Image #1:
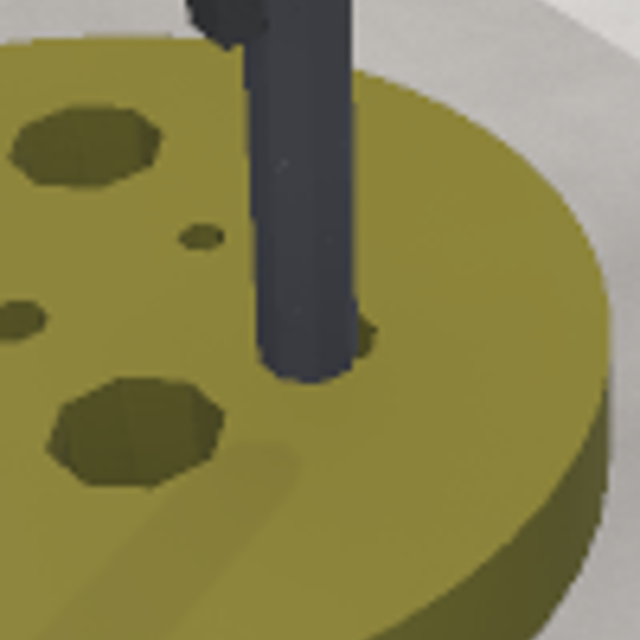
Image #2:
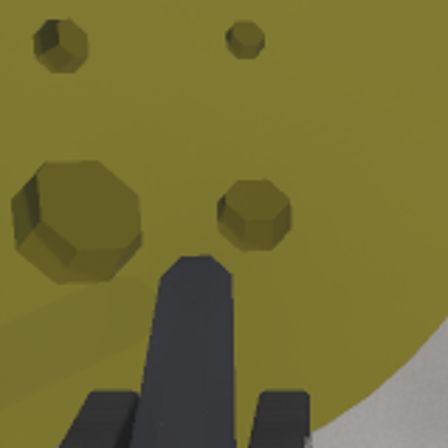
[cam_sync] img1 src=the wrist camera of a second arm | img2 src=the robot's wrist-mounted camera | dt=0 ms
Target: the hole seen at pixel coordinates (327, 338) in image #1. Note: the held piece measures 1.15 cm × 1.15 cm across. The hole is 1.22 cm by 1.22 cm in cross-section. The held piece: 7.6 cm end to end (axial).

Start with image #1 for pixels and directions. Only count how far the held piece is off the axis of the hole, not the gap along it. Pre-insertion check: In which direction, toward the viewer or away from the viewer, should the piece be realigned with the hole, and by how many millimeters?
Away from the viewer, 13.3 mm

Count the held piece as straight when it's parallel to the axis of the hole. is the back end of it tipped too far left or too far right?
right

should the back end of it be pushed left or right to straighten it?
left

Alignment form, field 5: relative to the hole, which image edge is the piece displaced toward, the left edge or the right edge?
Left edge

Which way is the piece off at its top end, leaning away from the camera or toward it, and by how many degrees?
Away from the camera, 2°
